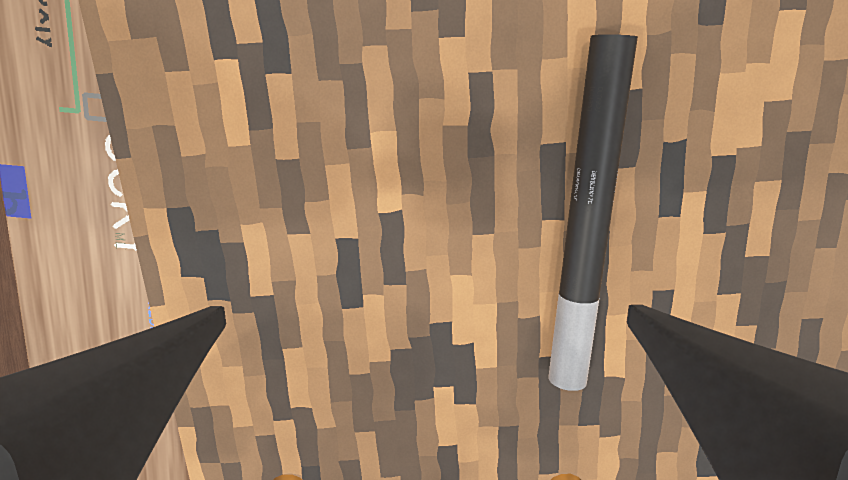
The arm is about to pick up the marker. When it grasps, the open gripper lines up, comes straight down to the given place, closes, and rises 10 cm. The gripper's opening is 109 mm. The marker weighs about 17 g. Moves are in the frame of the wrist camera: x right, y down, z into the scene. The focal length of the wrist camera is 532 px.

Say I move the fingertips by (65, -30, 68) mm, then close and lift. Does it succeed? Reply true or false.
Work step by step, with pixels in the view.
Open fingertips: (451, 216) and (724, 215)
Their height above the table: 5 mm
Way in: clear.
The fingers overlap it by 12 mm from their tips.
Width at the pads: 15 mm
Once gripped, the pads press on it head-on.
Weight: about 17 g
Center of mass: (588, 226), 3 mm horizontally from the middle of where it's gripped
The pads can hold that.
Answer: true

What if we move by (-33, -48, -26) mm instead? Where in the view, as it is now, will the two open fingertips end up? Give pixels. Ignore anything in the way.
(31, 114) and (521, 111)

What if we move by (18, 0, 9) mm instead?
(297, 311) and (677, 309)
